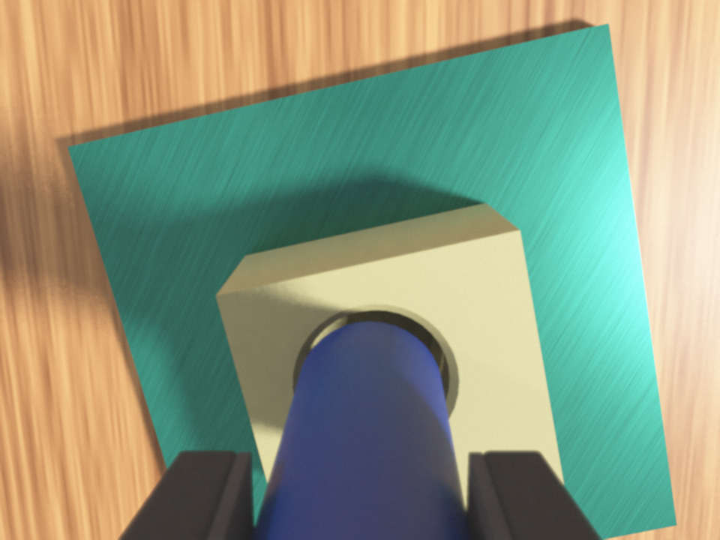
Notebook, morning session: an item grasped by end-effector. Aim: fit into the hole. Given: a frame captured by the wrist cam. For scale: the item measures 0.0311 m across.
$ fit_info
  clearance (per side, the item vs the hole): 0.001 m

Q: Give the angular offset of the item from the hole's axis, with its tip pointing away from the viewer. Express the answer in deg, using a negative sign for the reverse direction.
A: -1.2

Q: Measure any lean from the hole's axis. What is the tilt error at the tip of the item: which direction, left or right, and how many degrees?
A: Right, 2.1°

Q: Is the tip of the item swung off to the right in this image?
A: Yes.
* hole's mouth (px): (375, 384)
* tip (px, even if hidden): (370, 385)
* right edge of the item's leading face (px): (431, 383)
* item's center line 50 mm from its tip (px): (363, 518)
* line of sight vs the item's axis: 23.6°

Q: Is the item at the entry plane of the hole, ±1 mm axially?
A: yes
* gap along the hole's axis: 0.7 mm
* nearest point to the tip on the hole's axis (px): (376, 385)
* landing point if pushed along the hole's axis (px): (370, 384)
